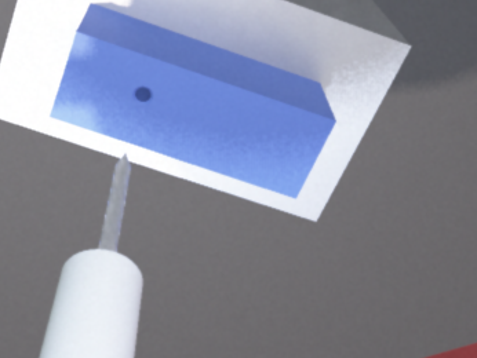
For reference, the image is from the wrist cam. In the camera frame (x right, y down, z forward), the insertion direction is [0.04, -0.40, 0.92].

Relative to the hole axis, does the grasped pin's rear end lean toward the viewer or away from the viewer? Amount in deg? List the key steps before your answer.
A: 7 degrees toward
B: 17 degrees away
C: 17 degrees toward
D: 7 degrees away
Tip at (125, 153)
30 mm back along its center line: (90, 338)
If it were straight, that would be at (96, 311)
The difference has a component of 29.5 px away from the viewer
At about 8.03 px/mm, that's 29.5 / 8.03 = 3.7 mm
Its rear end leans asin(3.7 / 30) = 7° that way, so its tip points toward the viewer
=> D
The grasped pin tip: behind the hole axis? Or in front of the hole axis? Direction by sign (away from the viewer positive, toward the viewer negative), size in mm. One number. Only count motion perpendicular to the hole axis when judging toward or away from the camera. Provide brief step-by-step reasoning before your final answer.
Tip at (125, 153), hole at (142, 95)
Gap along the axis ≈ 31.1 mm
Pushed straight in, it lands at (141, 66)
Its miss has a component of 28.9 px toward the viewer
Scale that way ≈ 5.11 px/mm
Offset = 28.9 / 5.11 = 5.7 mm
=> -5.7
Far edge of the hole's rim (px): (141, 102)
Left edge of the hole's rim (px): (135, 94)
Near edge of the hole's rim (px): (144, 88)
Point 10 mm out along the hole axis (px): (138, 120)
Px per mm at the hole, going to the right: 5.5
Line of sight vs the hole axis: 25 degrees
